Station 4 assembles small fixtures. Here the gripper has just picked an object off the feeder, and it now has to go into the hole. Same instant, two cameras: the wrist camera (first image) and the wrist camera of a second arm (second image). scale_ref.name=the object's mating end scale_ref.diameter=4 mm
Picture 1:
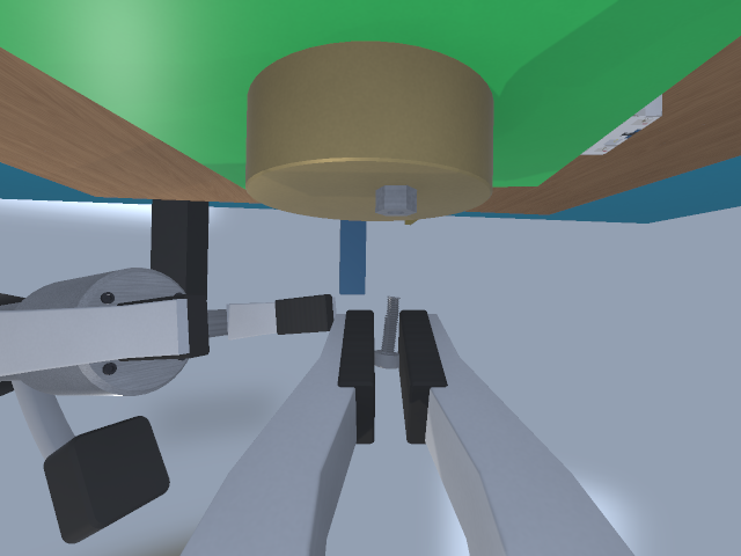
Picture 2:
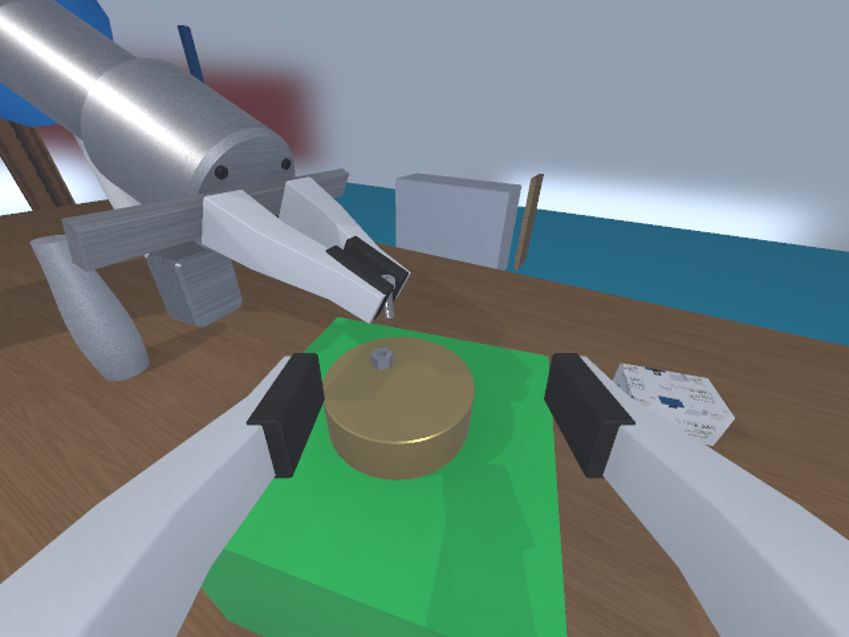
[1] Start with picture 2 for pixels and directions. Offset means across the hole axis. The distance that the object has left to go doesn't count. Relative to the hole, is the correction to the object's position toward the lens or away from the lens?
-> Away from the lens
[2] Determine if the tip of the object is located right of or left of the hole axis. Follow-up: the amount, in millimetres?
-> Right, 4 mm
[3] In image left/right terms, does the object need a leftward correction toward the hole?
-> Yes
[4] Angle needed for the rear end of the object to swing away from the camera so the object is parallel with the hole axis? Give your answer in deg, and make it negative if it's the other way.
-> 5
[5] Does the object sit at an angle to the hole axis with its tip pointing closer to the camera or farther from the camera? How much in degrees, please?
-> Farther, 5°
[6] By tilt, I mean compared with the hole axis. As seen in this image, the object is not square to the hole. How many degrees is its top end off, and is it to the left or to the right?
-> 4 degrees, to the left
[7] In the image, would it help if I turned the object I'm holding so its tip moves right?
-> No
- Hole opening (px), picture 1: [395, 212]
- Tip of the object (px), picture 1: [394, 296]
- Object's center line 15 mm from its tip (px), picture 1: [387, 350]
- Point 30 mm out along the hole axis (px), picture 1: [394, 324]
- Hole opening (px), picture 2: [381, 353]
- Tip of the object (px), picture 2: [389, 316]
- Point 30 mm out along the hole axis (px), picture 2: [379, 300]
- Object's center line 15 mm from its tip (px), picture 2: [386, 287]
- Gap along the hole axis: 23 mm
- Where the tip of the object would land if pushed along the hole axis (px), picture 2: [390, 355]
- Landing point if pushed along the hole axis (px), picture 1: [395, 216]
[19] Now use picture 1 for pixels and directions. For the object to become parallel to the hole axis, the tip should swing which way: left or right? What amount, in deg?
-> Left, 6°
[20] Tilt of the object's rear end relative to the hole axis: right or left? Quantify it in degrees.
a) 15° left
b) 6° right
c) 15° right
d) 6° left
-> d
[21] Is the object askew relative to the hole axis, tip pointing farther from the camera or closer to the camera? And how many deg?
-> Farther, 1°
